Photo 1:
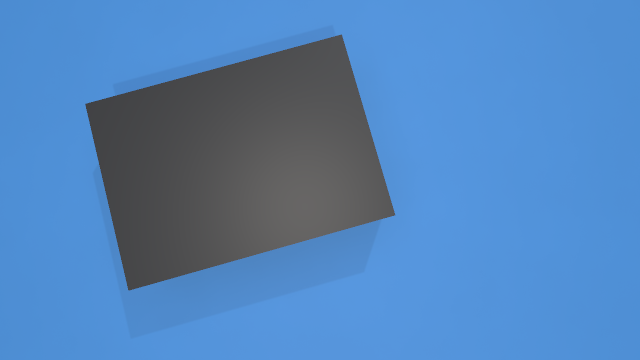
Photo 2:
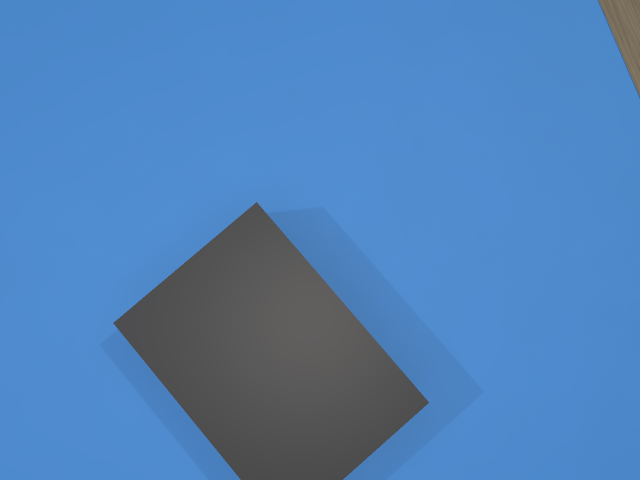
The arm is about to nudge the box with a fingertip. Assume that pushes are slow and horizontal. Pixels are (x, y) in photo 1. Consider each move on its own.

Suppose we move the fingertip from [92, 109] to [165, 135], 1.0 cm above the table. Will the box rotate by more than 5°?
No.

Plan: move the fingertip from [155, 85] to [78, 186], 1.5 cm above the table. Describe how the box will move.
It slides, and turns counterclockwise by about 15° (seen from above).

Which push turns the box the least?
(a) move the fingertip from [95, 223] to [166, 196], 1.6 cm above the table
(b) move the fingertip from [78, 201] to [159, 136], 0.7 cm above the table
(a)

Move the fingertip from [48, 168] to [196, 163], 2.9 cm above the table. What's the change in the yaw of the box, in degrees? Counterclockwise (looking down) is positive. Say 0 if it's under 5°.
0

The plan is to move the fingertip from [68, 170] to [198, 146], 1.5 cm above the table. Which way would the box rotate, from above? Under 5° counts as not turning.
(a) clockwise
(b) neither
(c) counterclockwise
a

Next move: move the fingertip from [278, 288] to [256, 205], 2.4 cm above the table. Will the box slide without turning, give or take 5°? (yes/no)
yes

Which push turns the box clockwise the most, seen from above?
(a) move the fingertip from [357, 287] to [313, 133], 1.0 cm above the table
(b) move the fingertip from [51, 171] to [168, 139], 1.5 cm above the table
(b)
